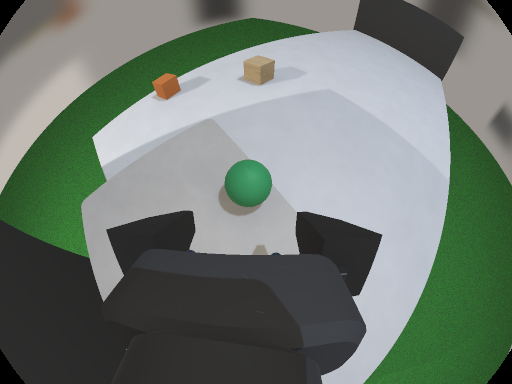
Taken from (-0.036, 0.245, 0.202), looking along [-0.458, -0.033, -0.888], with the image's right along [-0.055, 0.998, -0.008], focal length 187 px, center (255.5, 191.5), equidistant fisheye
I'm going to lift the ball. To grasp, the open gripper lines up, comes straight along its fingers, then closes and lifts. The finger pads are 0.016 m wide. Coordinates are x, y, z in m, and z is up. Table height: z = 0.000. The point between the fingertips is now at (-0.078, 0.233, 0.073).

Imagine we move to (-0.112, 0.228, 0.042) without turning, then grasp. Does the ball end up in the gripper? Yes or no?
No

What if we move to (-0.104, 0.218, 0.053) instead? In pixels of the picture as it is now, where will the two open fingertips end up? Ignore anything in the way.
(189, 200) and (273, 200)

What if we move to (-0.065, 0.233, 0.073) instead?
(191, 236) and (296, 238)

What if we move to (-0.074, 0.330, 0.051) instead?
(314, 238) and (384, 233)

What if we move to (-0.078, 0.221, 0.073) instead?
(179, 219) and (278, 221)

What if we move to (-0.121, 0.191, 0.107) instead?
(145, 149) and (240, 144)

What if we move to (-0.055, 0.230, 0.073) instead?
(185, 250) and (291, 253)

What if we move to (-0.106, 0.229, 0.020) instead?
(210, 211) and (281, 212)
